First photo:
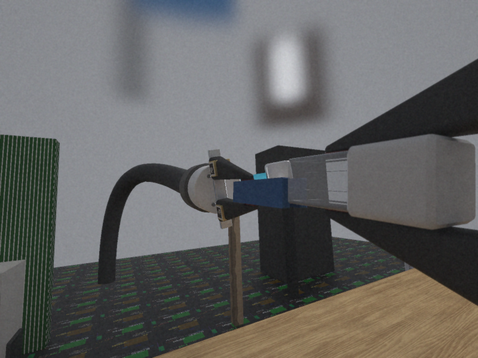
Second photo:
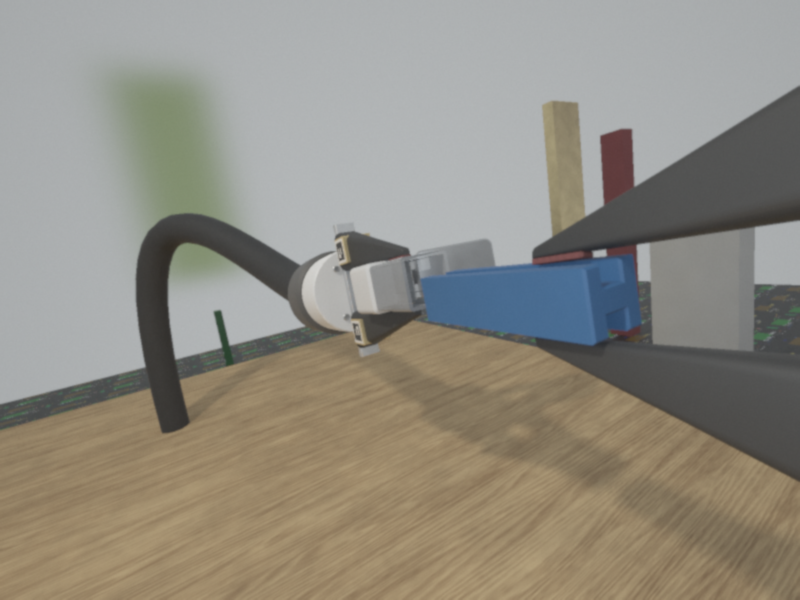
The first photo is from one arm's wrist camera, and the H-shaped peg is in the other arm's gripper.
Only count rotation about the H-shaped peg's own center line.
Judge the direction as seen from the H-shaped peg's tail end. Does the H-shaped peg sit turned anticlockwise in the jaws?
Yes
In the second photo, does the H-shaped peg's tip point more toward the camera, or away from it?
Away
